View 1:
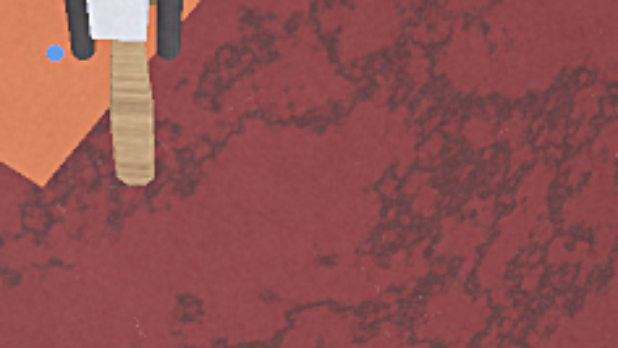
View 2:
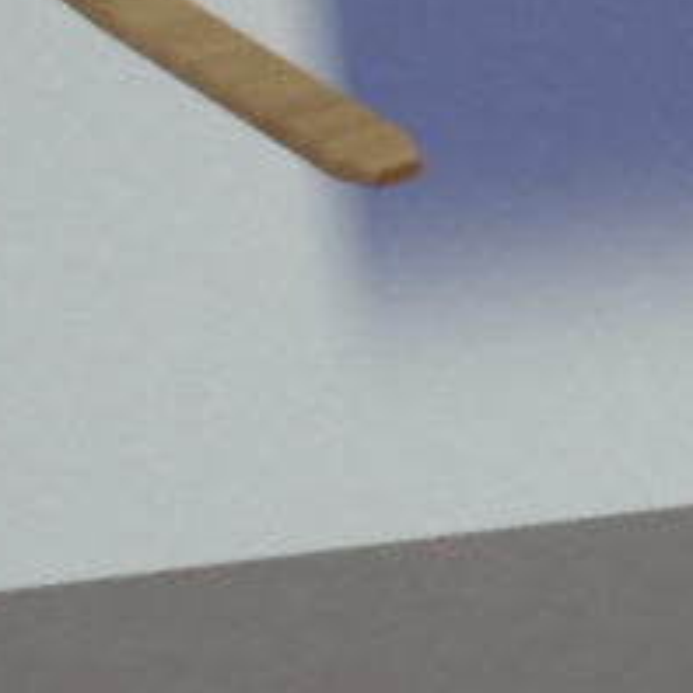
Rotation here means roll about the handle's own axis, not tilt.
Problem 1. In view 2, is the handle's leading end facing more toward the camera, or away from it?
toward
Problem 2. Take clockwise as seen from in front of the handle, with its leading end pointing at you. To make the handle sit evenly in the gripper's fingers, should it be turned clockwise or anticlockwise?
clockwise
